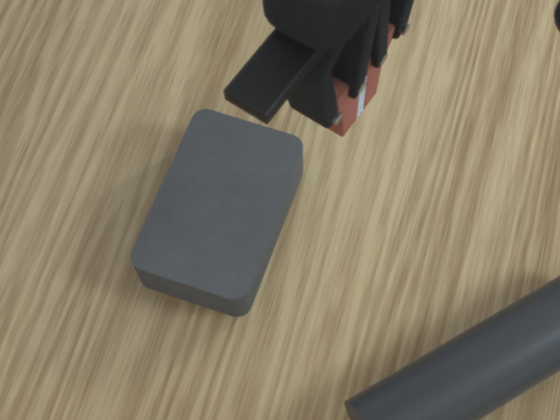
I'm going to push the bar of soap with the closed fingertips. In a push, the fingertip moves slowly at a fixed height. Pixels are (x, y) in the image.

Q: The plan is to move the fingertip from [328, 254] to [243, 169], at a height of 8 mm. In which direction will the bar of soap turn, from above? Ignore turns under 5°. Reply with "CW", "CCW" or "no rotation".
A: CCW
